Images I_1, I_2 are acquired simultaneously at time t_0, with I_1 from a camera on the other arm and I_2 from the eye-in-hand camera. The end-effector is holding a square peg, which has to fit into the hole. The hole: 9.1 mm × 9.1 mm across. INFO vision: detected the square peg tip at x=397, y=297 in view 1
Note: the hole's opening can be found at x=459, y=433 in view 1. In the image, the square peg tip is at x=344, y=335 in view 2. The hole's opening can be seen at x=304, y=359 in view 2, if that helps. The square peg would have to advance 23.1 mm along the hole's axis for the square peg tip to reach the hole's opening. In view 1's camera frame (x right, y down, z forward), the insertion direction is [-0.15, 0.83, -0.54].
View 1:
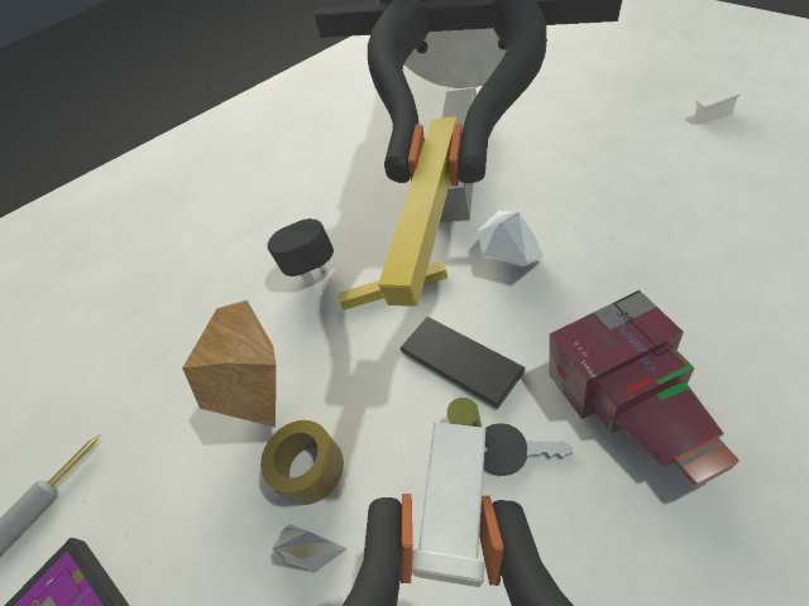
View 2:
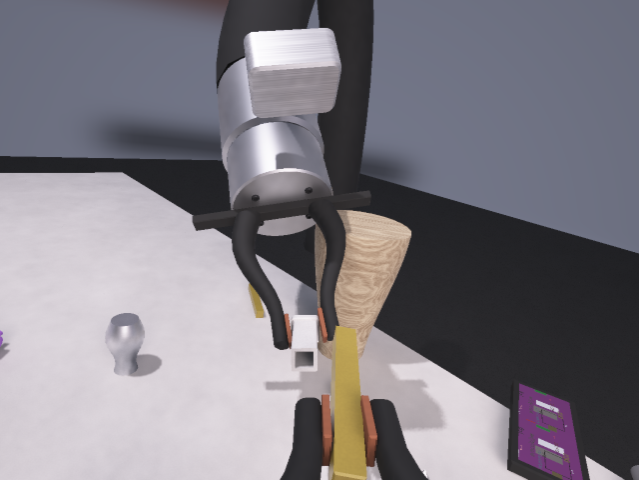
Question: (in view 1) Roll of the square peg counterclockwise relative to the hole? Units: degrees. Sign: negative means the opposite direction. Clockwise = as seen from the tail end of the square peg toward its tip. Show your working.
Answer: Across its tip, its midline runs from x=384, y=296 to x=411, y=297
Matched to the hole, that would run from x=383, y=295 to x=412, y=299
So it's rolled about 10° clockwise
Answer: -10
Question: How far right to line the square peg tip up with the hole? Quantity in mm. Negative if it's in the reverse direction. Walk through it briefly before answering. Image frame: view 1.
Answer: Tip at x=397, y=297, hole at x=459, y=433
Gap along the axis ≈ 23.1 mm
Pushed straight in, it lands at x=381, y=384
Its miss has a component of 83.7 px left
Scale that way ≈ 4.25 px/mm
Offset = 83.7 / 4.25 = 19.7 mm
Answer: 19.7
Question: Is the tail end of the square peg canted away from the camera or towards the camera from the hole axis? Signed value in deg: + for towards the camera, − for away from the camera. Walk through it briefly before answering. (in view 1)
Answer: Tip at x=397, y=297
50 mm back along its center line: x=436, y=165
If it were straight, that would be at x=424, y=159
The difference has a component of 4.2 px away from the camera
At about 2.64 px/mm, that's 4.2 / 2.64 = 1.6 mm
Its tail end leans asin(1.6 / 50) = 2° that way, so its tip points towards the camera
Answer: -2
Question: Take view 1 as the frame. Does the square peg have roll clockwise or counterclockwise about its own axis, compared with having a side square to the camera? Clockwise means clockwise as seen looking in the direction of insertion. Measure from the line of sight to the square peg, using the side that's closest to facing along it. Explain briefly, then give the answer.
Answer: Across its tip, its midline runs from x=384, y=296 to x=411, y=297
Square to the camera, that would run from x=383, y=292 to x=412, y=301
So it's rolled about 25° clockwise
Answer: clockwise
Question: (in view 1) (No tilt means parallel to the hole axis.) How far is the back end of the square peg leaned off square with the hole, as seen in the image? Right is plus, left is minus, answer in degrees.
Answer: 4°
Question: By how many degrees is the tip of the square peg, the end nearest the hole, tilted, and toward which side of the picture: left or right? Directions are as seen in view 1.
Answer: 4° to the left
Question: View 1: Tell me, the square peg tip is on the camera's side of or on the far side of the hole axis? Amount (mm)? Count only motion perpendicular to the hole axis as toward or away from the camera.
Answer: 23.8 mm to the camera's side
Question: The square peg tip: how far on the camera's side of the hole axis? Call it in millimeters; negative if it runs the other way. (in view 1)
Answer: 23.8
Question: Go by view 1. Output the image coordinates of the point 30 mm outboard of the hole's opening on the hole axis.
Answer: x=468, y=332
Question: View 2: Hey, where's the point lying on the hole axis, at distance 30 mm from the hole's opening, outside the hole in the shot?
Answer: x=302, y=401
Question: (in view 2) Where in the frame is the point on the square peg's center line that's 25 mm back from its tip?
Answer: x=344, y=374
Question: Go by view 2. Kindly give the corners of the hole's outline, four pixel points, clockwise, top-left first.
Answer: x=294, y=351, x=313, y=351, x=313, y=368, x=295, y=368
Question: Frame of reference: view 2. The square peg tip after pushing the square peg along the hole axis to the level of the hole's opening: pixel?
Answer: x=340, y=310
